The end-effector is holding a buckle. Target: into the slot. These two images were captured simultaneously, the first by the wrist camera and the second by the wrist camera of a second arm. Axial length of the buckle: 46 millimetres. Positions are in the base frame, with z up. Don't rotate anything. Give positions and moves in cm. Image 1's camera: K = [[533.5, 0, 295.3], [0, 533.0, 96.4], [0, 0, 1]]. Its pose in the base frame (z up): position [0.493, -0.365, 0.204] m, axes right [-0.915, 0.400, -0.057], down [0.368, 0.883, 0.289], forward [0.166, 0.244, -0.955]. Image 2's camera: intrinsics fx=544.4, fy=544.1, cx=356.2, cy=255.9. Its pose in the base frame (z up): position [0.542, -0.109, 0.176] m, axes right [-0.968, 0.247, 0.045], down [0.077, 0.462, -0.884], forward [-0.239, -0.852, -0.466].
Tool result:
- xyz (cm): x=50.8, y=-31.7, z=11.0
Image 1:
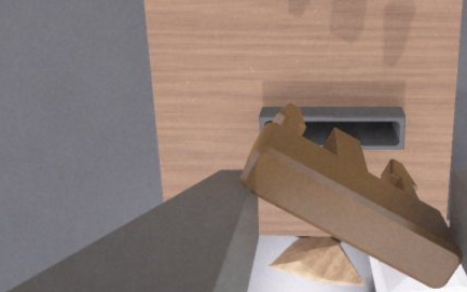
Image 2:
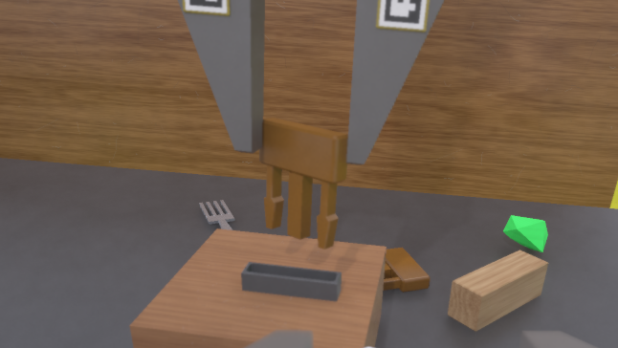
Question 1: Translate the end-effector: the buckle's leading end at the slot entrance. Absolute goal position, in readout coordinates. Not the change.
x=51.1, y=-31.5, z=9.4
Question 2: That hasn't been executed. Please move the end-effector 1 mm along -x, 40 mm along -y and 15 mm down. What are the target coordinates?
x=50.7, y=-35.7, z=9.5
